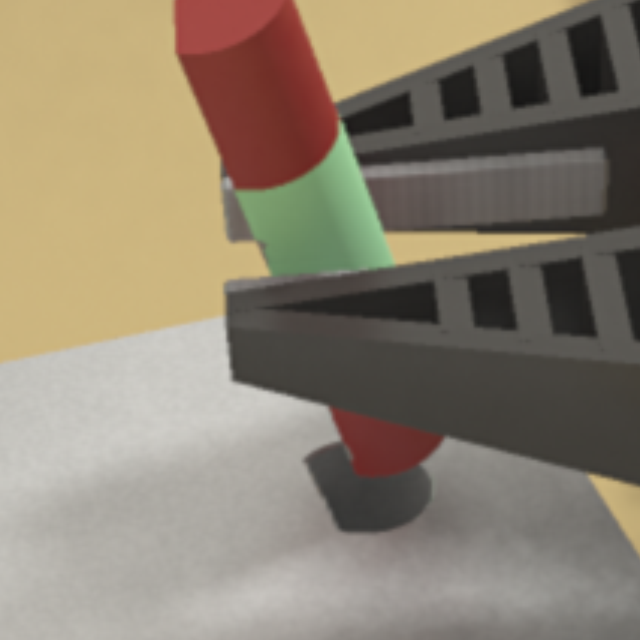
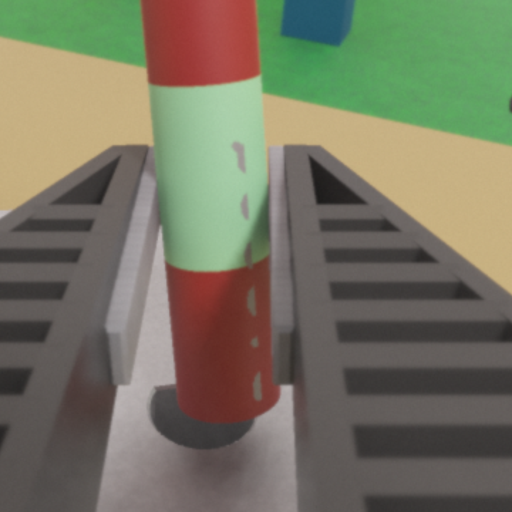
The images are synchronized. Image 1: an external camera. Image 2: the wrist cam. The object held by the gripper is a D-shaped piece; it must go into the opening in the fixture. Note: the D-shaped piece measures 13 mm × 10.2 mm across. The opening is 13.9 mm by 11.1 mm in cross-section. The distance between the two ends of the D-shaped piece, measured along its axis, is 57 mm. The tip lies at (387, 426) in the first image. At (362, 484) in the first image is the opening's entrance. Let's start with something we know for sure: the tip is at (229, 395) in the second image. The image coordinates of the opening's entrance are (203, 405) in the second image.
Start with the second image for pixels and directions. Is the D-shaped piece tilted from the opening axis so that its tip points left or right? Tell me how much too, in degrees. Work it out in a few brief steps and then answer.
Tip at (229, 395)
30 mm back along its center line: (211, 164)
If it were straight, that would be at (248, 191)
The difference has a component of 40.4 px left
At about 8.81 px/mm, that's 40.4 / 8.81 = 4.6 mm
Its back end leans asin(4.6 / 30) = 9° that way, so its tip points right
Answer: 9° right

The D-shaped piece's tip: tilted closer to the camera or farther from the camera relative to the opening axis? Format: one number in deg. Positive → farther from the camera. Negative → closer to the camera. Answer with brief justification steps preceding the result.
If it were straight, the D-shaped piece would be seen about 46° from end-on
It's seen about 61° from end-on
Its back end leans 61 - 46 = 15° farther from the camera, so its tip points closer to the camera
Answer: -15

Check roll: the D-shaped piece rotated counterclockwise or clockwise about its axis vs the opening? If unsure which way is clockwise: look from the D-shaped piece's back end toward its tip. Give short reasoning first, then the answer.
Across its tip, its midline runs from (177, 398) to (280, 392)
Matched to the opening, that would run from (178, 405) to (278, 385)
So it's rolled about 15° clockwise
Answer: clockwise

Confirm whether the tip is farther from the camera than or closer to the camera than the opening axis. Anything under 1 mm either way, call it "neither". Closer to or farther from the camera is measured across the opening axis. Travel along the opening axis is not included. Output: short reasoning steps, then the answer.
The second image: tip at (229, 395), opening at (203, 405)
The first image: tip at (387, 426), opening at (362, 484)
Let g be the gap along the axis, d the offset away from the second image's camera, and s the offset to the right in the second image
s ≈ 3.2 mm
In the second image it looks 1.5 mm out along the axis: 0.71 g + 0.71 d - 0.01 s = 1.5
In the first image it looks 2.6 mm across the axis (right is positive): -1.0 d - 0.02 s = 2.6
Solving: g = 4.8 mm, d = -2.7 mm
Answer: closer
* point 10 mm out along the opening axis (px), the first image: (360, 407)
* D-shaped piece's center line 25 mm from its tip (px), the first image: (318, 256)
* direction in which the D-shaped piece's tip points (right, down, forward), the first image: [0.32, 0.71, 0.63]
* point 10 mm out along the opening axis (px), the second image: (207, 346)
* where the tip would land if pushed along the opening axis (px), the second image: (226, 423)
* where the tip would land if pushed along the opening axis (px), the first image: (388, 463)
